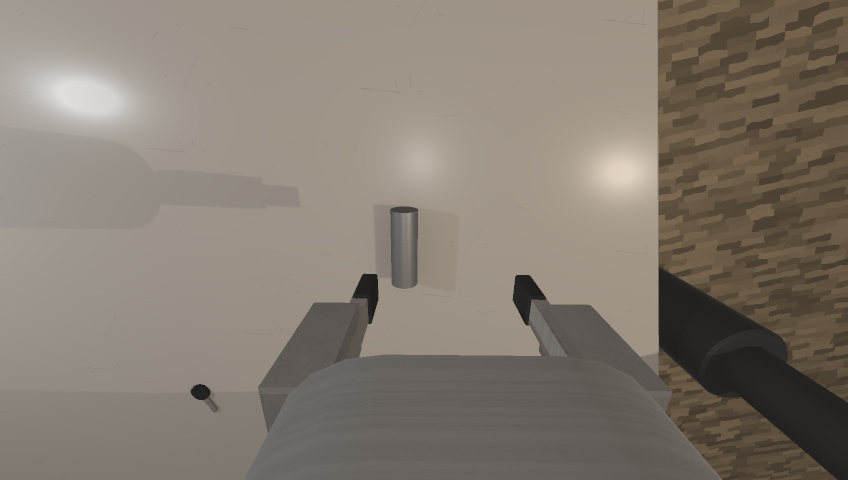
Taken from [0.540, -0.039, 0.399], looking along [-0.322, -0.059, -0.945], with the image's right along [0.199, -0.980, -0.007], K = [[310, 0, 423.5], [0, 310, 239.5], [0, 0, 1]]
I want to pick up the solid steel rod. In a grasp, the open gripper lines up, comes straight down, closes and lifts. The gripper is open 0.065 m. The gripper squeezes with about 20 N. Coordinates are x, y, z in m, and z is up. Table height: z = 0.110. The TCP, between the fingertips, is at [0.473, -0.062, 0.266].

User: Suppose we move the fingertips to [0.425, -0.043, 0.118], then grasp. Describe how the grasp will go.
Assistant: It's held firmly, and lifts cleanly.

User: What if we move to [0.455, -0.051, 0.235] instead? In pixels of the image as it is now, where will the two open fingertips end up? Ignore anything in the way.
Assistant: [362, 286] and [471, 287]

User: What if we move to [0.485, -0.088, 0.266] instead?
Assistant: [435, 274] and [573, 275]

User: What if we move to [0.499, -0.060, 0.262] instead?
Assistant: [382, 234] and [521, 235]

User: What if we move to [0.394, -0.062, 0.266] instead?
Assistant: [357, 410] and [472, 411]

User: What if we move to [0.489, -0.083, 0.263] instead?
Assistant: [426, 263] and [563, 264]

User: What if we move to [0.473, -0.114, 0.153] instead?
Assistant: [459, 234] and [537, 235]

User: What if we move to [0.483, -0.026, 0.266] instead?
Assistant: [303, 254] and [444, 255]

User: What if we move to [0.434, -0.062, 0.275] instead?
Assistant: [363, 364] and [495, 366]
